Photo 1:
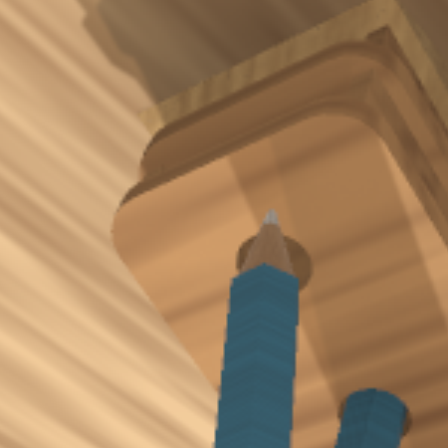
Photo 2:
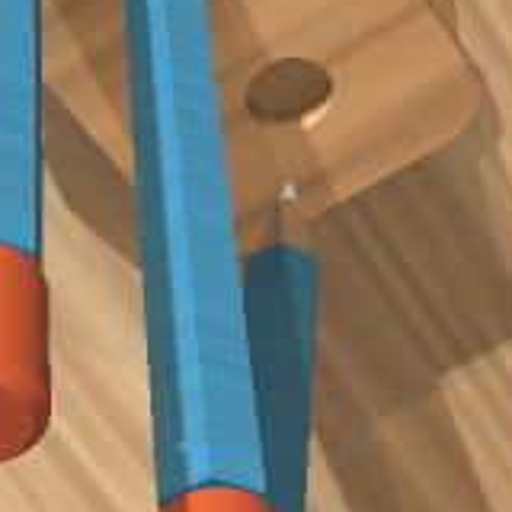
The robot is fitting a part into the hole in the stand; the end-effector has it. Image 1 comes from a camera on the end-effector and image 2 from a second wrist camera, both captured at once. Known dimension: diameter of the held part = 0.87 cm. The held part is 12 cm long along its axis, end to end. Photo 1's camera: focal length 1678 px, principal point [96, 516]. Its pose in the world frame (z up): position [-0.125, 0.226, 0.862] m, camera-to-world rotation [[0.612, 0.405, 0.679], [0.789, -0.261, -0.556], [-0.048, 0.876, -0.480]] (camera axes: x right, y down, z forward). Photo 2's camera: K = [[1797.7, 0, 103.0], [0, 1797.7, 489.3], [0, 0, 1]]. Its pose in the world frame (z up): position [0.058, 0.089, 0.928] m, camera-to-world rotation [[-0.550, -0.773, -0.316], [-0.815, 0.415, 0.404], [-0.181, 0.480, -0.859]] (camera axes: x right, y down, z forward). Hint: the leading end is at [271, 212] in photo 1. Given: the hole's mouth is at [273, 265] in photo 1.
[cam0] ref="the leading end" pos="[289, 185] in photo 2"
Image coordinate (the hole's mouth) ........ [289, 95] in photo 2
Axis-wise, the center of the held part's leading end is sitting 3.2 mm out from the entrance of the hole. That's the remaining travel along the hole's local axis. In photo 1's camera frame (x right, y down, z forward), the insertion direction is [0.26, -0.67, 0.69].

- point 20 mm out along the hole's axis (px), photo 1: [240, 362]
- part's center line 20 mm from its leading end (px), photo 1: [263, 316]
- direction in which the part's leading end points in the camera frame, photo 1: [0.12, -0.71, 0.70]
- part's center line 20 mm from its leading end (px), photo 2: [280, 297]
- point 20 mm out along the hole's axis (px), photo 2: [309, 207]
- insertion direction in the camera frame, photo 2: [-0.03, -0.73, 0.69]
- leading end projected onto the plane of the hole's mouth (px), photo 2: [286, 169]
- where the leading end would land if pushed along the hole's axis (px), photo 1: [276, 198]
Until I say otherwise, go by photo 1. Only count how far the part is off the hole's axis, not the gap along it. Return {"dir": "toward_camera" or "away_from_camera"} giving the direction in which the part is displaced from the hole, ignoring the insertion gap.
{"dir": "toward_camera"}
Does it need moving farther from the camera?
Yes.
